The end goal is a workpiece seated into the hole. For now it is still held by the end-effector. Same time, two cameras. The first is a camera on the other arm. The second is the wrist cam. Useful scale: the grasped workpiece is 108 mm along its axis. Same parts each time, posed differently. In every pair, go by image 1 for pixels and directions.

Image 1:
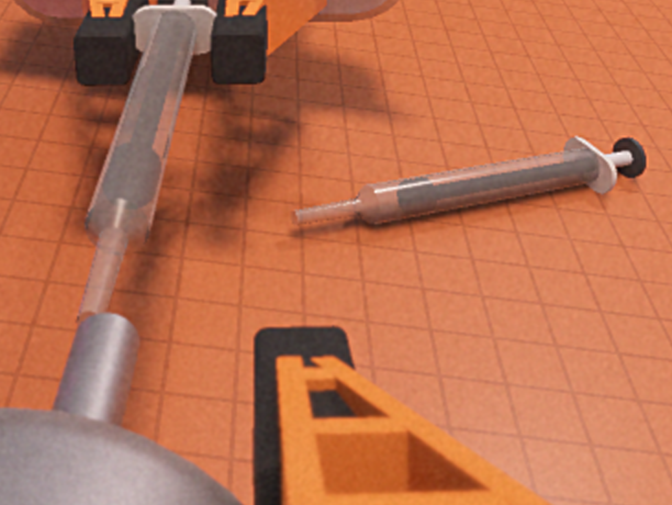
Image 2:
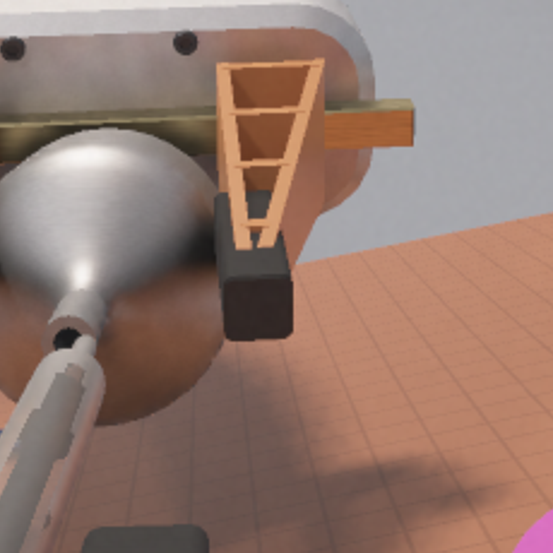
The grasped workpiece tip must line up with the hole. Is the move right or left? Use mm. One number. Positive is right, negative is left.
2.7

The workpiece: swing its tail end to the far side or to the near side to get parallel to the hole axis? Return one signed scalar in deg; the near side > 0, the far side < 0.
-1

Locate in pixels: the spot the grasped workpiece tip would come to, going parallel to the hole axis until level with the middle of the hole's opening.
[84, 339]

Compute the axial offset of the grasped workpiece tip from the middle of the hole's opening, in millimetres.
3.3 mm

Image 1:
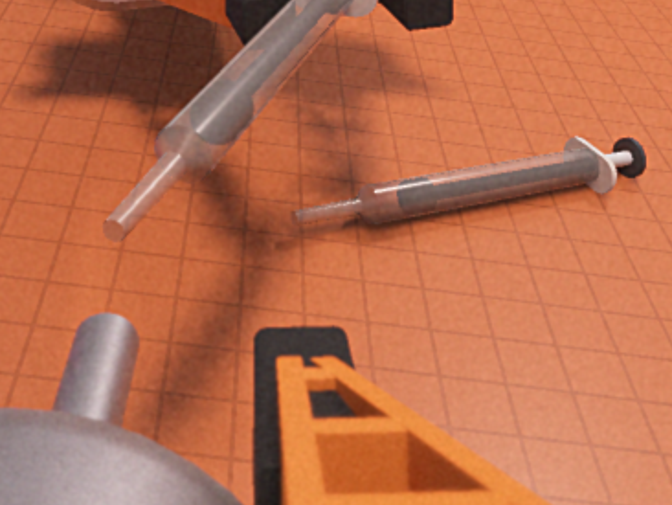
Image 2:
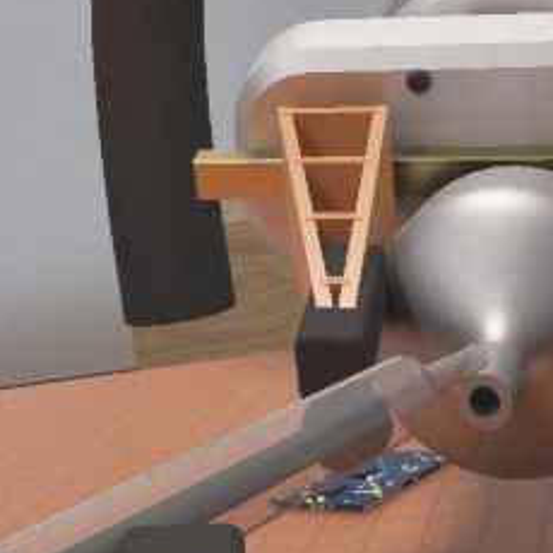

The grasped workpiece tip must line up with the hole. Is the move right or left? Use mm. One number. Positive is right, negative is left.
3.0

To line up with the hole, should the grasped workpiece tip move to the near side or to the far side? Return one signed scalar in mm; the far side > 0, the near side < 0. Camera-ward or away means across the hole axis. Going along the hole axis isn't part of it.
8.2

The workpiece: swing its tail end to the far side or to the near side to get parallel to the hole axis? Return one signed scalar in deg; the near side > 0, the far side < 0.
-6

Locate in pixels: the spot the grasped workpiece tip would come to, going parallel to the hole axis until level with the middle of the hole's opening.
[99, 278]

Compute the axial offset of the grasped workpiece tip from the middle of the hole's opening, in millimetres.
10.0 mm

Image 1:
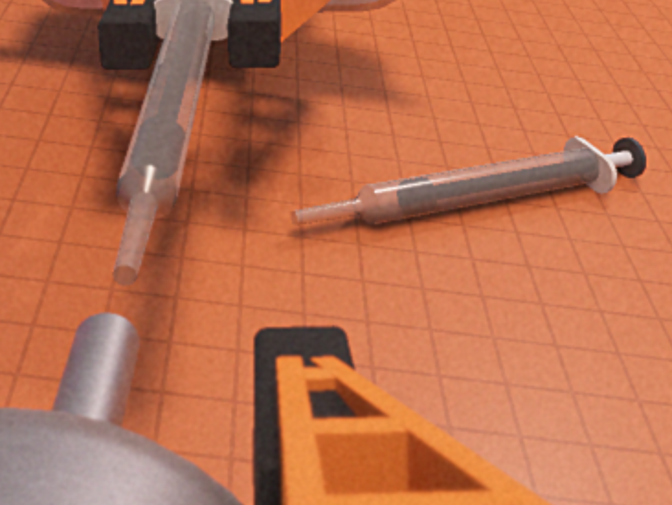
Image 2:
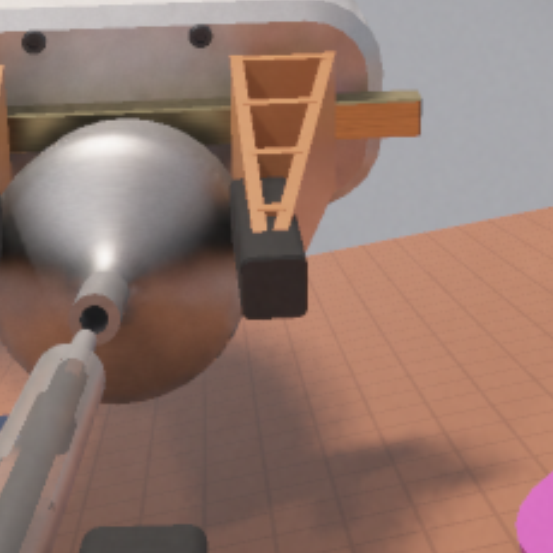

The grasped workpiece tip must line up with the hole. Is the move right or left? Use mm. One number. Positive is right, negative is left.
0.0

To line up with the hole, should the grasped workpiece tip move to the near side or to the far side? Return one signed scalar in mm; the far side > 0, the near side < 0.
0.0

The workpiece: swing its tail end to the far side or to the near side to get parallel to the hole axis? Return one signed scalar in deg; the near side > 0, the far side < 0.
0

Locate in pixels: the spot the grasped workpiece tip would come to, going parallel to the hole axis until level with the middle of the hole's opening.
[107, 340]

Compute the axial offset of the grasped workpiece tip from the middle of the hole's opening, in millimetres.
13.0 mm

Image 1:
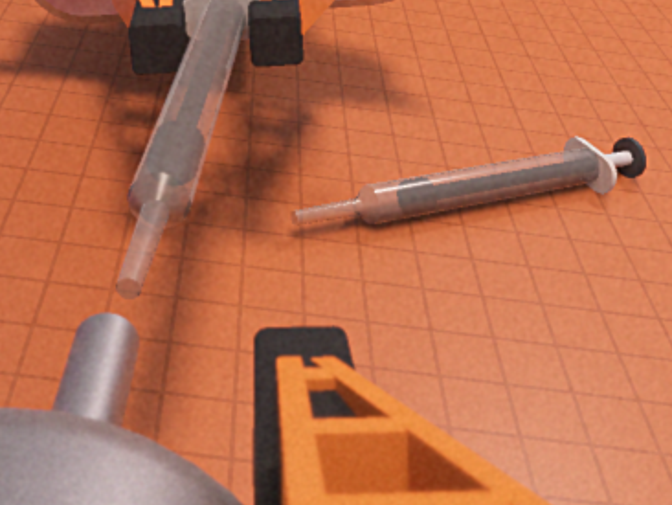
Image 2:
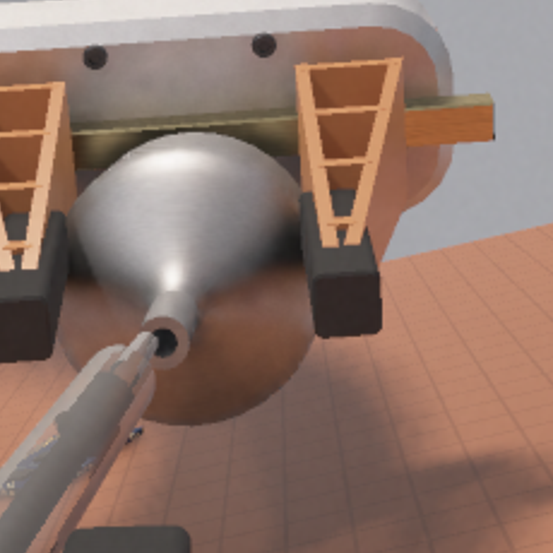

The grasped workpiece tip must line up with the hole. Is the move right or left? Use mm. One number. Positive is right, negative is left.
-0.9

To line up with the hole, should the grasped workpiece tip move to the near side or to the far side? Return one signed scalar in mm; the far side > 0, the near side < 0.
2.2

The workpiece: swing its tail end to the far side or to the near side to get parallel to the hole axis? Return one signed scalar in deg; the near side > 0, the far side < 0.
-1

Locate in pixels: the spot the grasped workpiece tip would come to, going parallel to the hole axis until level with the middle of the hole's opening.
[118, 327]

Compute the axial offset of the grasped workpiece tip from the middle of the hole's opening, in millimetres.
7.5 mm

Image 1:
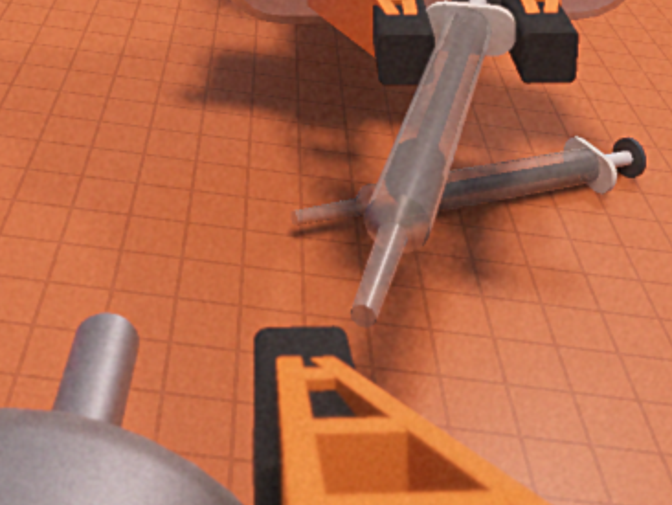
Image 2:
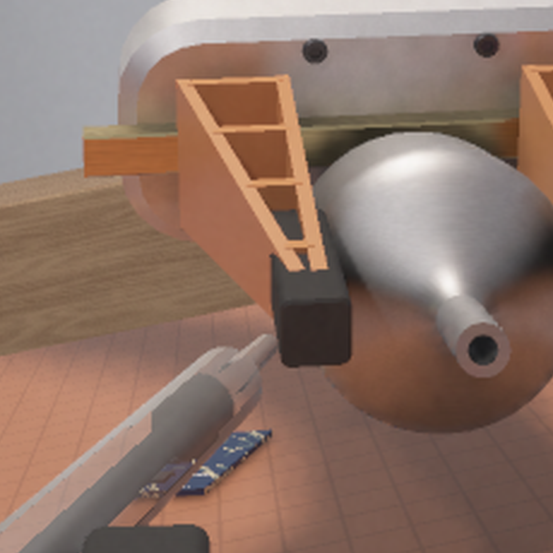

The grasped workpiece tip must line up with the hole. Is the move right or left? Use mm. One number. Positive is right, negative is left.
-30.3

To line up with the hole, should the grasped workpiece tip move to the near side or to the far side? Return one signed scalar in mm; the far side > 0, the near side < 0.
5.5

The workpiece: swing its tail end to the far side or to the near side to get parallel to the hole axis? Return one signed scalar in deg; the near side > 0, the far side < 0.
-2

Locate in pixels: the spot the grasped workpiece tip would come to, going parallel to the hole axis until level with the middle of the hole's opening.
[364, 326]

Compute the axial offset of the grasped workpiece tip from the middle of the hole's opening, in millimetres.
1.8 mm

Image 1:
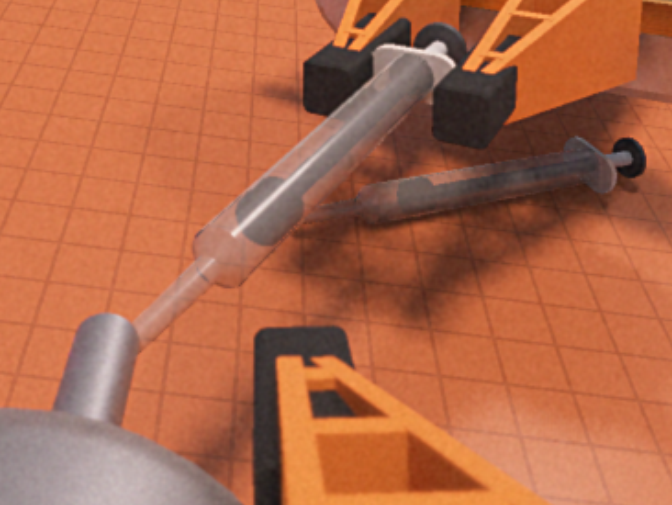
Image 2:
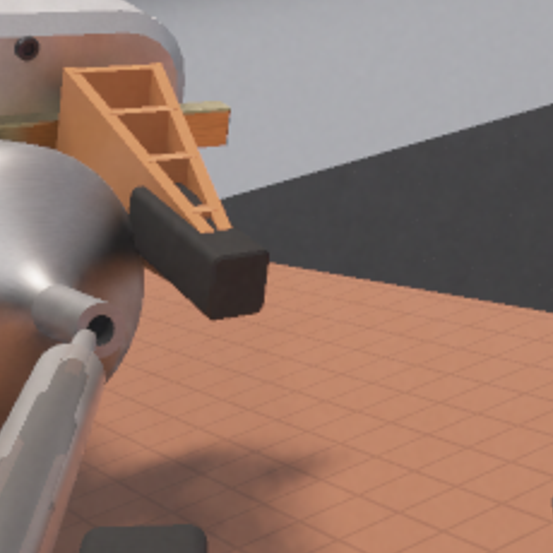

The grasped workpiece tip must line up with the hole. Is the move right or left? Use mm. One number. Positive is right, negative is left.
-2.9

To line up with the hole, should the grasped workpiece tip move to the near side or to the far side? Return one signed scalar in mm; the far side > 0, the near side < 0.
-0.2

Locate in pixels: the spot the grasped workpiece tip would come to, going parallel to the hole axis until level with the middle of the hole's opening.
[130, 347]

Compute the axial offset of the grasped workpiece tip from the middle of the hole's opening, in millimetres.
0.9 mm
